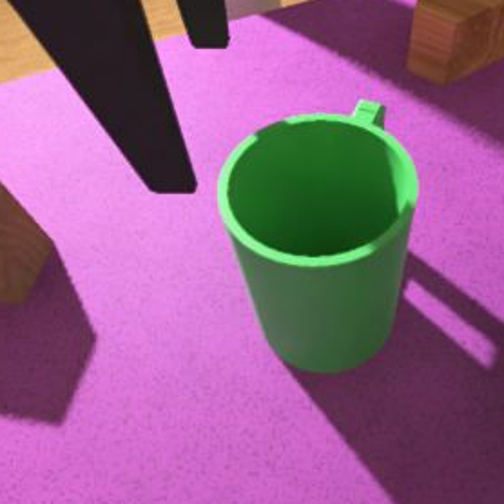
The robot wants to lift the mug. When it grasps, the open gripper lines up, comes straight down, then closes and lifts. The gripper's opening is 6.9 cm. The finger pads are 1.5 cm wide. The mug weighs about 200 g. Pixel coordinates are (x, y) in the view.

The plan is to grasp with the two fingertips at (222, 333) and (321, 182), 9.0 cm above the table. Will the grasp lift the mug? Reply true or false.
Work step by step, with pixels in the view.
Way in: clear.
The fingers overlap it by 0.3 cm from their tips.
Width at the pads: 0.4 cm
Once gripped, the pads press on it head-on.
Weight: about 200 g
Center of mass: (328, 255), 4.1 cm horizontally from the middle of where it's gripped
The pads can hold that.
Answer: true
